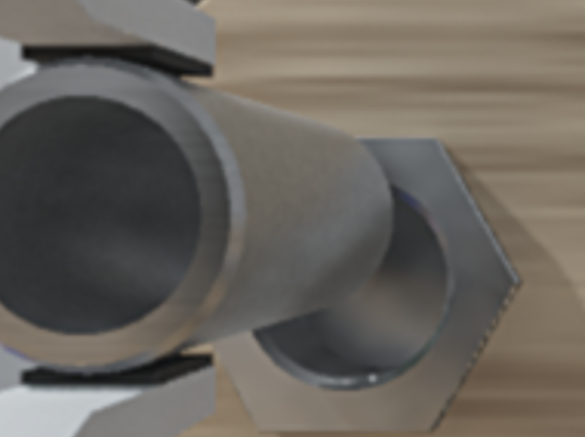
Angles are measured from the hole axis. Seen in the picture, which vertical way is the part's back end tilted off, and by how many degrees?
Down, 4°
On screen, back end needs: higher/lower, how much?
Higher, 4°
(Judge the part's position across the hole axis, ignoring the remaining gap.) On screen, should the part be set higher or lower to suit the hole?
lower
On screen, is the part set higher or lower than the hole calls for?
higher
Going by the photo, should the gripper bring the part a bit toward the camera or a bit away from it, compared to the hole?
A bit toward the camera, 10 mm.
